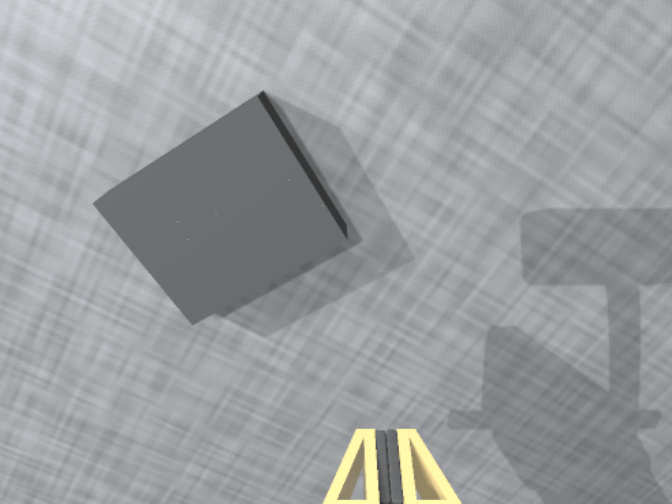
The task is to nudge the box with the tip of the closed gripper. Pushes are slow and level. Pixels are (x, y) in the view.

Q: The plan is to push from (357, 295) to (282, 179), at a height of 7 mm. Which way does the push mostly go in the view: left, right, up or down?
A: up

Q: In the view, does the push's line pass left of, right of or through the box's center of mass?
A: Right of it

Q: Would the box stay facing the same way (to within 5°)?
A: No.
